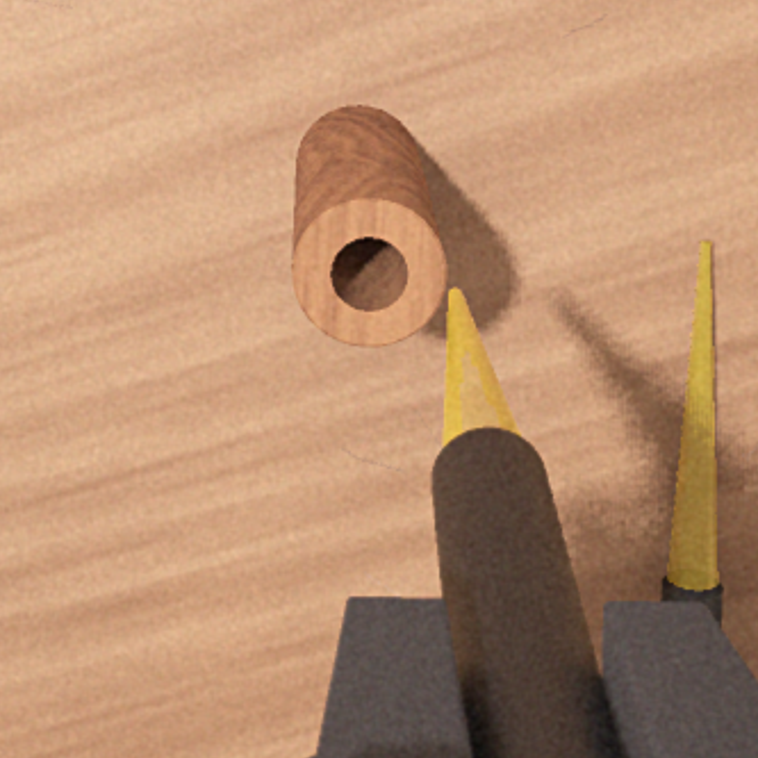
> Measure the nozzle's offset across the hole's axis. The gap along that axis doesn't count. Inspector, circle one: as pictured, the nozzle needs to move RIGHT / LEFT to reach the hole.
Left
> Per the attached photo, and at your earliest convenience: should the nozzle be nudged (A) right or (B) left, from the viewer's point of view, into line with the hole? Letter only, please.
B
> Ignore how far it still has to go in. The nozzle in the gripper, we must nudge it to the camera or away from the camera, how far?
Away from the camera, 2.7 mm.
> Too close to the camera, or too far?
Too close.
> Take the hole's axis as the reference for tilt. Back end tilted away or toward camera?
toward
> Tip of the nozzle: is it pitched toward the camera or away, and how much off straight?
Away, 2°
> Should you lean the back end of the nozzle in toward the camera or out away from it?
away
